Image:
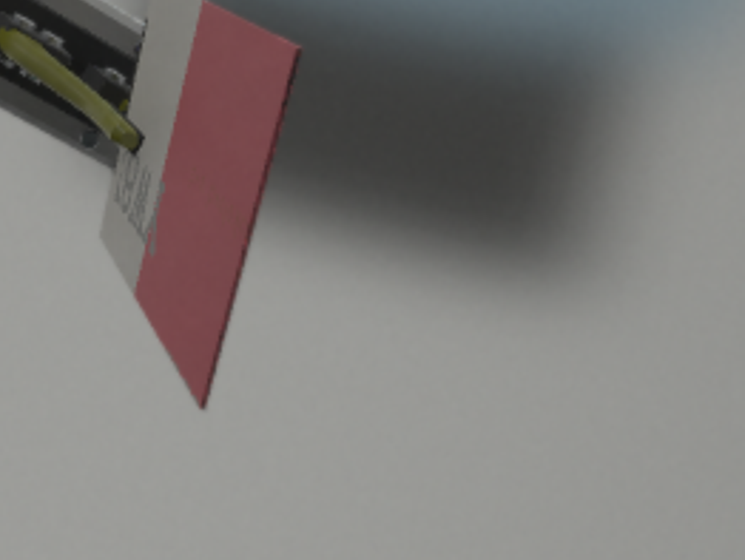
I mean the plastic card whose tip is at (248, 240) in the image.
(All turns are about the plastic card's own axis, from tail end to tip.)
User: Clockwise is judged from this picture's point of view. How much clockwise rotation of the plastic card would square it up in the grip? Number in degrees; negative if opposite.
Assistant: 20.3

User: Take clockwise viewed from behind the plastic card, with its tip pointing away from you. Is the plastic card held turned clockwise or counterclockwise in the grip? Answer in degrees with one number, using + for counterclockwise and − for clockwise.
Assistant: -20.3

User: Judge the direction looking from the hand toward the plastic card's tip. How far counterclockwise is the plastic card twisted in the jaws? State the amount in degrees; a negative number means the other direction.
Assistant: -20.3
